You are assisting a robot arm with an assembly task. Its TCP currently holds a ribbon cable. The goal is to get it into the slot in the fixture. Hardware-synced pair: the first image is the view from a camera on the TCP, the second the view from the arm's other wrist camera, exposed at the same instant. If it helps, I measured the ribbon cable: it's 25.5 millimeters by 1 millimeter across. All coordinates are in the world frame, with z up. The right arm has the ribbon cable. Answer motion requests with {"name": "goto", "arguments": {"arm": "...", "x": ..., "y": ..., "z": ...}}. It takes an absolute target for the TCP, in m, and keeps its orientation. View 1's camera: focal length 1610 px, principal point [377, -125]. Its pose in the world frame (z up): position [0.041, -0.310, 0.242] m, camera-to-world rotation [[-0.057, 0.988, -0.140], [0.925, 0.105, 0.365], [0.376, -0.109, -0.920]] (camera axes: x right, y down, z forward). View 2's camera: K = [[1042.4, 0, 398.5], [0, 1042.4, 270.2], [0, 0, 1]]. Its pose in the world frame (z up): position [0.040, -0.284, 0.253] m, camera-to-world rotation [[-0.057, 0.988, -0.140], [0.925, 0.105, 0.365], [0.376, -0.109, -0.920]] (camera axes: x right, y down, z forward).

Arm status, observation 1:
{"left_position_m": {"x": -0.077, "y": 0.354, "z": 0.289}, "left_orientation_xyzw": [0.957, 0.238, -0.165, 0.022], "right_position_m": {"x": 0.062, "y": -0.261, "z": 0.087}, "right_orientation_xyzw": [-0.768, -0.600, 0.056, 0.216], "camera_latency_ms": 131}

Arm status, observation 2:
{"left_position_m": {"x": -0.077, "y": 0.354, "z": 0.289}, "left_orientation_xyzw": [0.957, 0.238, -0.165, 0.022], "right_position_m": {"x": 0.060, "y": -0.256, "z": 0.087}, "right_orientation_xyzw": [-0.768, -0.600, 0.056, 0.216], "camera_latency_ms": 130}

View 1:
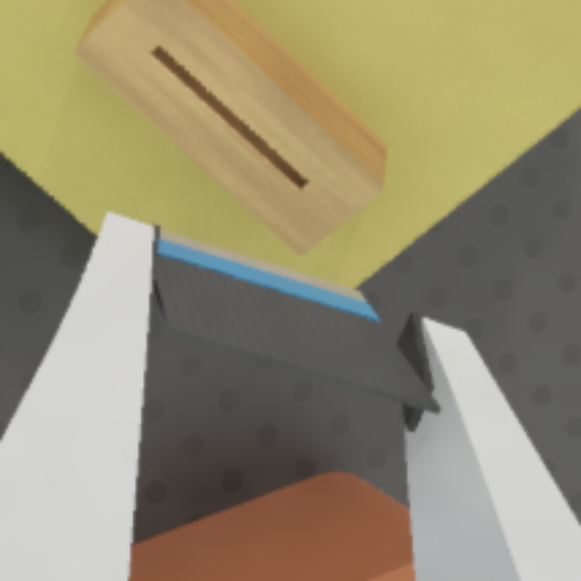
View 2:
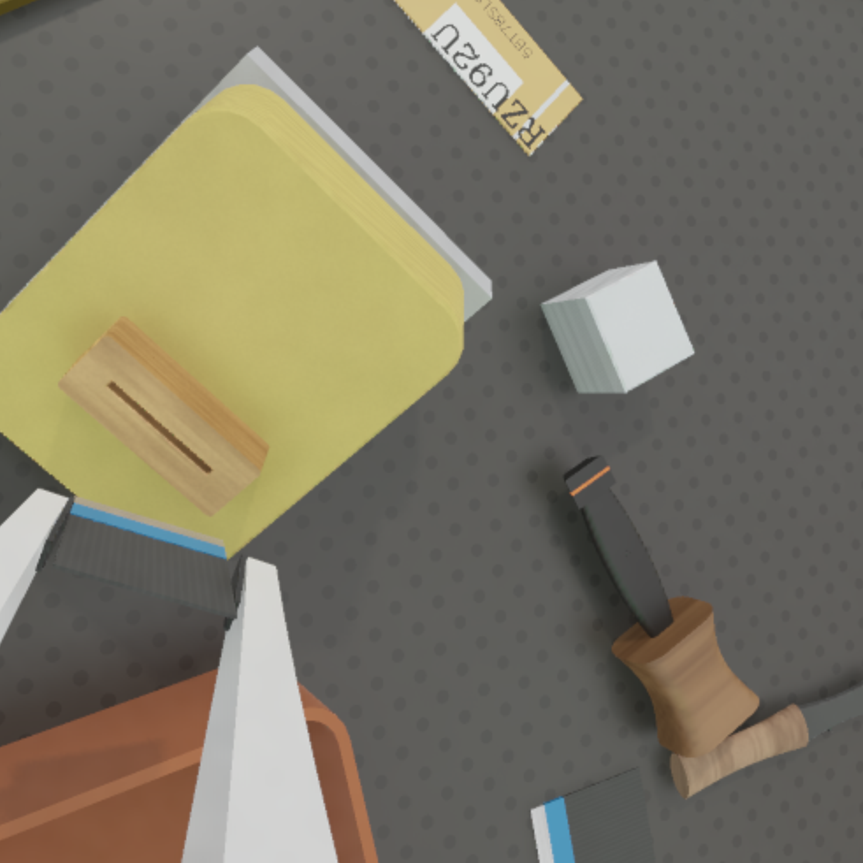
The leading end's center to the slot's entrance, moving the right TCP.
{"name": "goto", "arguments": {"arm": "right", "x": 0.045, "y": -0.251, "z": 0.061}}
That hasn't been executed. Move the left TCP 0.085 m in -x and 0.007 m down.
{"name": "goto", "arguments": {"arm": "left", "x": -0.162, "y": 0.354, "z": 0.282}}
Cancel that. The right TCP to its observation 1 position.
{"name": "goto", "arguments": {"arm": "right", "x": 0.062, "y": -0.261, "z": 0.087}}
